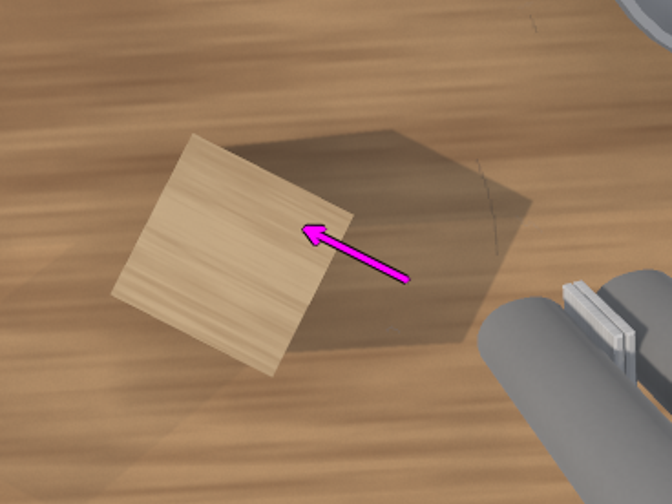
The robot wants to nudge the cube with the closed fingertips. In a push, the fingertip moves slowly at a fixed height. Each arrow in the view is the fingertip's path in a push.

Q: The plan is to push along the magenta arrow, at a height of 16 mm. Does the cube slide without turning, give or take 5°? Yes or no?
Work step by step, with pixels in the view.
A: The push goes from (406, 279) to (306, 229).
In the view, it goes mostly left.
The center of mass is at (229, 253).
The push's line passes above the center of mass.
Pushing left, above the center of mass, turns it counterclockwise.
Answer: No
